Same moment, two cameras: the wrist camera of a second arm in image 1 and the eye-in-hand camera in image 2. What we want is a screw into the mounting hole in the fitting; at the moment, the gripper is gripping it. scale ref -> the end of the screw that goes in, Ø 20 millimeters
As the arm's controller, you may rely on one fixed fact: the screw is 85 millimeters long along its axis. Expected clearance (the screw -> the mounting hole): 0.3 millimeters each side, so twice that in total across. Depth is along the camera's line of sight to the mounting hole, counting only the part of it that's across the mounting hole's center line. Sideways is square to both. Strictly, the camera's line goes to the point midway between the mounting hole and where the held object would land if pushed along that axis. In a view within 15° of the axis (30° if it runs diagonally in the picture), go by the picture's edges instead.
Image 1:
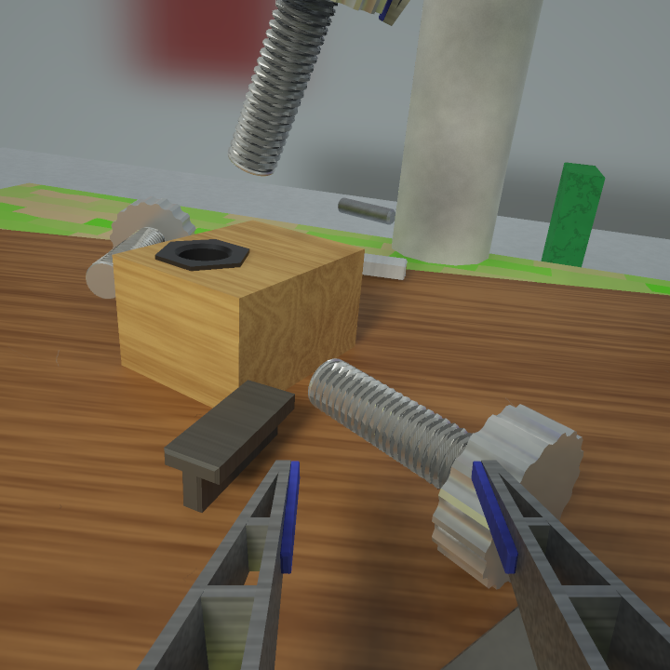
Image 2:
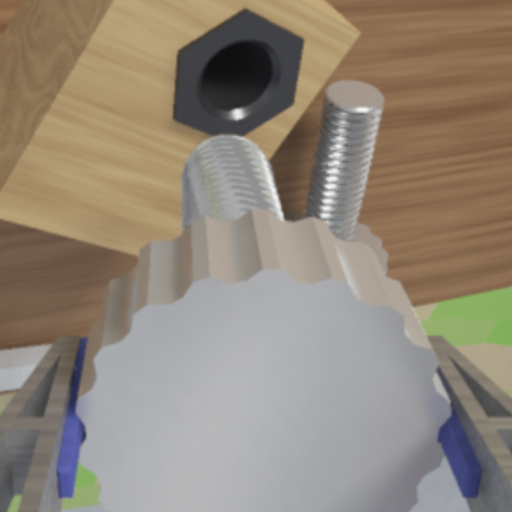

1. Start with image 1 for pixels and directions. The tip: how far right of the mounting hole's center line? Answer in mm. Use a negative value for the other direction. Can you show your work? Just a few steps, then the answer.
Tip at (251, 162), mounting hole at (204, 251)
Gap along the axis ≈ 37.9 mm
Pushed straight in, it lands at (249, 256)
Its miss has a component of 45.5 px right
Scale that way ≈ 2.43 px/mm
Offset = 45.5 / 2.43 = 18.7 mm
Answer: 18.7
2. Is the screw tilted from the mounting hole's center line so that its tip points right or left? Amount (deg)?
16° left
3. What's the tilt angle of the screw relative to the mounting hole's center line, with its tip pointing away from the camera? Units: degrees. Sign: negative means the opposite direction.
18
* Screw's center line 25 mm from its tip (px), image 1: (272, 103)
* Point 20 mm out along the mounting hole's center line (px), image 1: (203, 204)
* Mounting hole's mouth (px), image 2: (239, 80)
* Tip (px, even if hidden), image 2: (226, 174)
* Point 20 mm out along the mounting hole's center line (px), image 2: (271, 121)
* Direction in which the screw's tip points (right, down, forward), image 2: [0.00, -0.38, 0.93]
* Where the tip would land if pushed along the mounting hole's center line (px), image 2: (170, 88)
